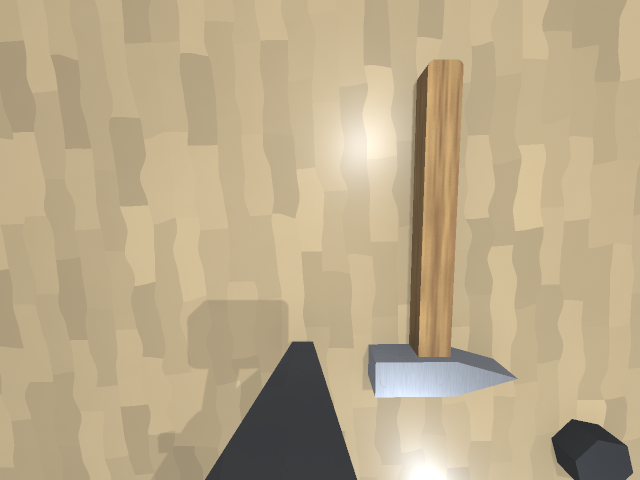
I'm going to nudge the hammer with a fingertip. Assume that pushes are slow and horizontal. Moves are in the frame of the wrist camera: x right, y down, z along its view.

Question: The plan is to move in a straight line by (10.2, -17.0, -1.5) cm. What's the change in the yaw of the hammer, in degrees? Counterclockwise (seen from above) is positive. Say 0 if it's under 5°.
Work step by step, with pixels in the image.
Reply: The push goes from (302, 345) to (471, 72).
In the image, it goes mostly up.
The center of mass is at (426, 351). Projected to the push's height, it's at (422, 346).
The push's line passes left of the center of mass.
Pushing up, left of the center of mass, turns it clockwise.
Answer: -13
